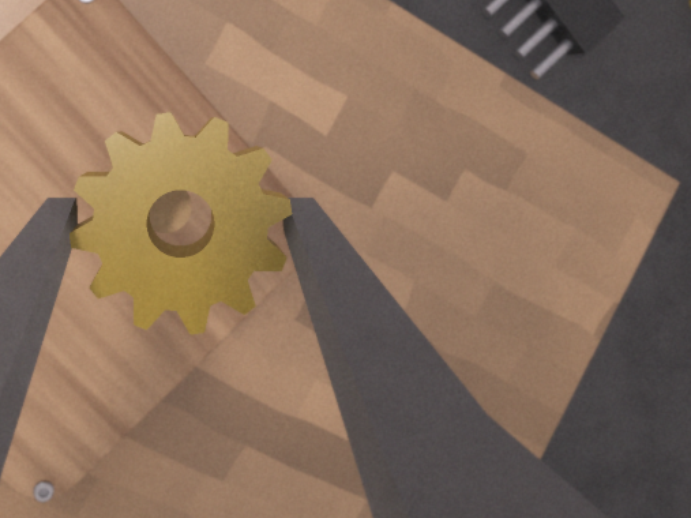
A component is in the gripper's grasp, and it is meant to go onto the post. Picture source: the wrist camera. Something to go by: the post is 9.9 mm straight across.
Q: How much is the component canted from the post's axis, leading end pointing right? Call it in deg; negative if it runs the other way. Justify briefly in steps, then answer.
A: Leading end at [180, 214]
10 mm back along its center line: [180, 222]
If it were straight, that would be at [192, 223]
The difference has a component of 11.3 px left
At about 6.08 px/mm, that's 11.3 / 6.08 = 1.9 mm
Its back end leans asin(1.9 / 10) = 11° that way, so its leading end points right
=> 11
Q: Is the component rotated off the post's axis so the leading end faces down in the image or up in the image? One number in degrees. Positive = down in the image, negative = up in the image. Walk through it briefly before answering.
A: Leading end at [180, 214]
10 mm back along its center line: [180, 222]
If it were straight, that would be at [192, 223]
The difference has a component of 1.4 px up in the image
At about 6.16 px/mm, that's 1.4 / 6.16 = 0.2 mm
Its back end leans asin(0.2 / 10) = 1° that way, so its leading end points down in the image
=> 1
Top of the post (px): [165, 207]
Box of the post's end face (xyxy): [139, 180, 191, 233]
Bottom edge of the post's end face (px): [165, 233]
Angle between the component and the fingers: 15°
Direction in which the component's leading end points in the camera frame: [0.00, -0.02, 1.00]
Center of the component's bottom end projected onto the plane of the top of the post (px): [169, 206]
